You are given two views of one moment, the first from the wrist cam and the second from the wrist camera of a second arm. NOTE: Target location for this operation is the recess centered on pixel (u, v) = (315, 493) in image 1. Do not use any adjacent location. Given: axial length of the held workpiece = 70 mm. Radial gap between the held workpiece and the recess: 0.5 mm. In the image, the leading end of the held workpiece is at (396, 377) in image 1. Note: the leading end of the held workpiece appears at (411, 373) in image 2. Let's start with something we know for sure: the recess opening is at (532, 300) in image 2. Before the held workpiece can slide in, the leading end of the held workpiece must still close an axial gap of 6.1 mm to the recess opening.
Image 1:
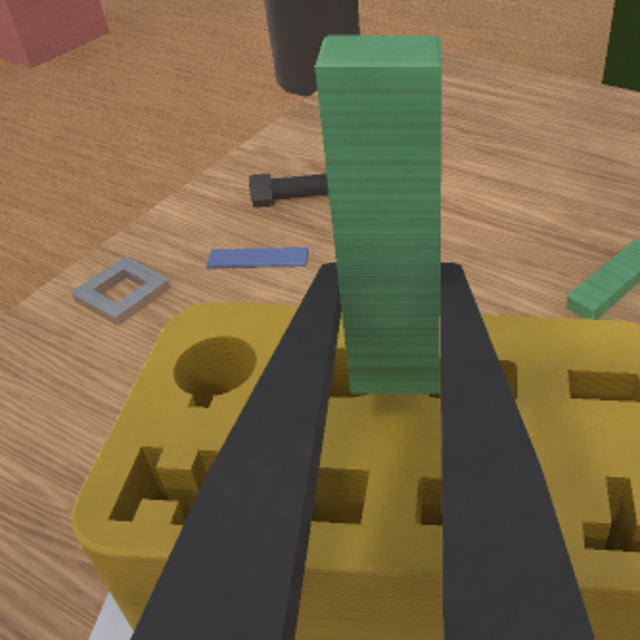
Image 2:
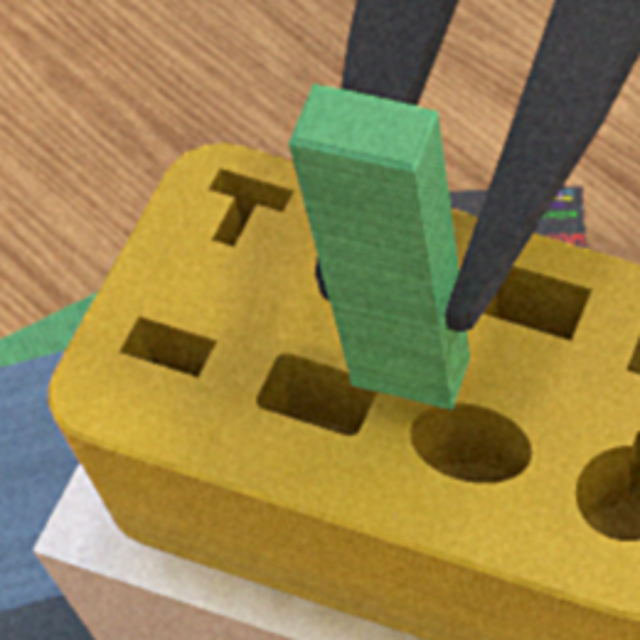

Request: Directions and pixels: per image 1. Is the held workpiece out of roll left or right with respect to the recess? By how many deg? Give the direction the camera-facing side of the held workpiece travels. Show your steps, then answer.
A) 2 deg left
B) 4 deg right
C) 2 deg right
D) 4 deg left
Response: Across its tip, its midline runs from (356, 377) to (435, 377)
Matched to the recess, that would run from (357, 375) to (435, 379)
So it's rolled about 4° right
Final answer: B
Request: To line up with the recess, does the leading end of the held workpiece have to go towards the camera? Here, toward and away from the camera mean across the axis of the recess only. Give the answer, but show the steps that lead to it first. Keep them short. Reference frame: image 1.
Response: Image 1: tip at (396, 377), recess at (315, 493)
Image 2: tip at (411, 373), recess at (532, 300)
Let g be the gap along the axis, d the offset away from image 1's camera, and s the offset to the right in image 1
s ≈ 18.0 mm
In image 1 it looks 18.4 mm out along the axis: 0.56 g + 0.82 d - 0.09 s = 18.4
In image 2 it looks -11.5 mm out along the axis: 0.53 g - 0.84 d + 0.13 s = -11.5
Solving: g = 6.0 mm, d = 20.3 mm
Final answer: yes
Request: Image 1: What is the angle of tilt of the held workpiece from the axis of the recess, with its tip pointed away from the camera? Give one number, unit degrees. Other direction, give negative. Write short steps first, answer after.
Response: If it were straight, the held workpiece would be seen about 42° from end-on
It's seen about 43° from end-on
Its upper end leans 43 - 42 = 1° away from the camera, so its tip points towards the camera
Final answer: -1
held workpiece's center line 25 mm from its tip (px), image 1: (391, 283)
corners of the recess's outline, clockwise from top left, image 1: (272, 464), (369, 470), (360, 524), (257, 517)
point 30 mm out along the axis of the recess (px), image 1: (294, 386)
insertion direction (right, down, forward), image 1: [0.00, 0.77, 0.64]
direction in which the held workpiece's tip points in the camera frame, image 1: [0.00, 0.78, 0.63]
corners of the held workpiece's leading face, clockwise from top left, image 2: (374, 341), (465, 363), (449, 407), (358, 384)
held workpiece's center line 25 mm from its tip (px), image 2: (396, 297)
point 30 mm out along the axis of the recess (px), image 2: (527, 201)
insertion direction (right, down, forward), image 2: [-0.01, 0.44, 0.90]
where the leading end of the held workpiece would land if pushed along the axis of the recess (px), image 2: (414, 391)
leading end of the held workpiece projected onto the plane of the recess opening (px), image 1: (397, 396)
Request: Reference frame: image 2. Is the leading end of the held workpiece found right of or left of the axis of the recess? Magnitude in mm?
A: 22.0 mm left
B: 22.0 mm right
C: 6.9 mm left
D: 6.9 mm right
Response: A
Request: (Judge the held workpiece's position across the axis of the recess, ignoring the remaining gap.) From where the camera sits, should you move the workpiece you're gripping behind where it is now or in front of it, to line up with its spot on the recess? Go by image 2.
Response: Behind
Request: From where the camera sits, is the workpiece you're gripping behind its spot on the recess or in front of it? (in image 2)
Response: In front
